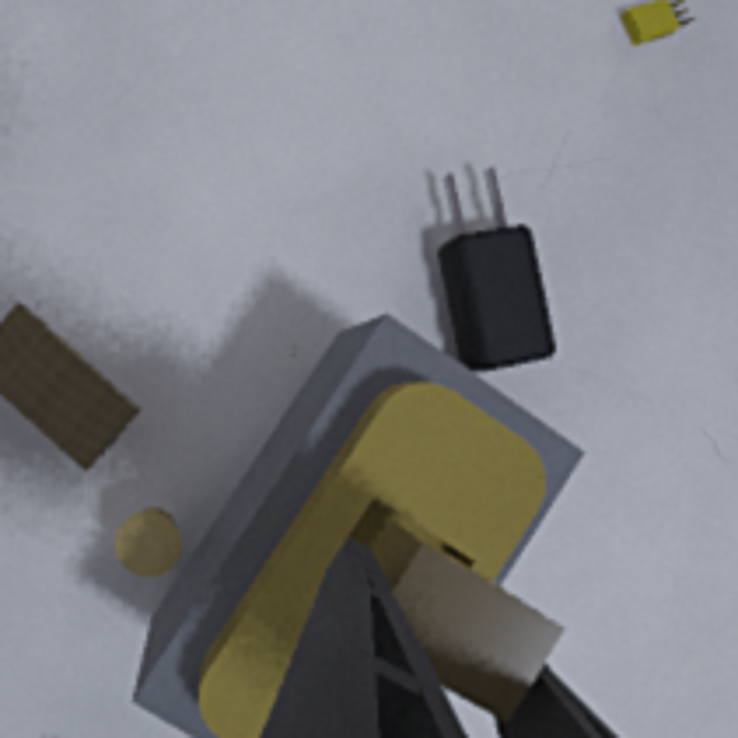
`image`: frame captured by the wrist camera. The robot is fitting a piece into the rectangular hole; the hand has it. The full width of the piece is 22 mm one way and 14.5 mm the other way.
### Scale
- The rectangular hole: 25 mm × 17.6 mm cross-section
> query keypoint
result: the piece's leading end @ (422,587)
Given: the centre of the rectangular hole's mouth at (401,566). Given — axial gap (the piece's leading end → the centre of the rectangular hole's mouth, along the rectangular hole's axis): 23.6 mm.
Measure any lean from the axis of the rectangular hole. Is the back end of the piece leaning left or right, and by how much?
Left, 6°
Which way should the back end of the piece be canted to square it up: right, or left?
It should be canted right.
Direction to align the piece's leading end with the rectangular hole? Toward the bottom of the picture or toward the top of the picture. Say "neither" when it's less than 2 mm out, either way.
neither
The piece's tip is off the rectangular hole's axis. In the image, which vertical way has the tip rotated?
Down
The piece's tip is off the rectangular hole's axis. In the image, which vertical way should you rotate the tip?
Up
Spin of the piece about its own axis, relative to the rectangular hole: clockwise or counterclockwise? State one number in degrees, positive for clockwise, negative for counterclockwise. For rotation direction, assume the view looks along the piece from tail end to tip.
-2
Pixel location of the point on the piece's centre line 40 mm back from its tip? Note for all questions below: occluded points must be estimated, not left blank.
(459,628)
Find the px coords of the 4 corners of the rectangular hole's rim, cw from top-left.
(374,496), (475,561), (427,633), (325,570)
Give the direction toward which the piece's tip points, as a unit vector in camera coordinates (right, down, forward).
[-0.03, 0.06, 1.00]
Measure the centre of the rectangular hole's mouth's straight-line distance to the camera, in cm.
18.6 cm
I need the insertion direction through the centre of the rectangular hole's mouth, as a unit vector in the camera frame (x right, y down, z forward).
[-0.13, -0.02, 0.99]
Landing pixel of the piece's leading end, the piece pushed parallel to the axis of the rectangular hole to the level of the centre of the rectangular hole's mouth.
(395,562)
